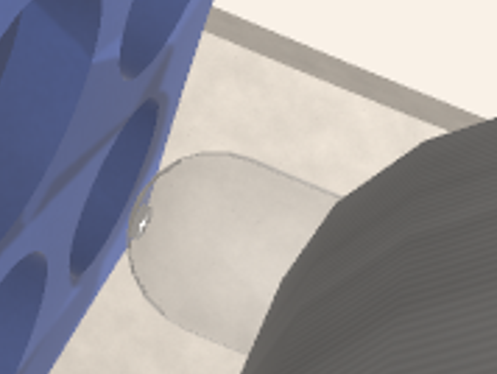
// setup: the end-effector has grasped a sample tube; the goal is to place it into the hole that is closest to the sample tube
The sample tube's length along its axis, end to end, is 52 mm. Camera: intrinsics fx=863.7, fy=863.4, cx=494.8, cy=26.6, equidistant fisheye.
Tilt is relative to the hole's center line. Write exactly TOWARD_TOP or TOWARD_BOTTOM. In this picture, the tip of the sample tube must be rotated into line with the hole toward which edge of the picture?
TOWARD_TOP
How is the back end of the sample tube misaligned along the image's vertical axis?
Tilted up
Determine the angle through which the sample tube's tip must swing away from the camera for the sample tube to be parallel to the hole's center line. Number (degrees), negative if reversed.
2.1
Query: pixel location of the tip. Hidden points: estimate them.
[135, 207]
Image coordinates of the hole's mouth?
[114, 187]
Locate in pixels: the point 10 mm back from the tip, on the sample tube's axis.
[211, 241]
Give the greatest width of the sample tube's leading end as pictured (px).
36
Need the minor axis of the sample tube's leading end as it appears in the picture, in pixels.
5
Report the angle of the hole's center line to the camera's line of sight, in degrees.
78.9
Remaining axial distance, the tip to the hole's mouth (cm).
0.4 cm
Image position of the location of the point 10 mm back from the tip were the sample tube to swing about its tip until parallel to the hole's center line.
[210, 243]
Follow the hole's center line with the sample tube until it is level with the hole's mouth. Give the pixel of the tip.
[109, 194]
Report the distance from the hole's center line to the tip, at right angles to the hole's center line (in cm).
0.2
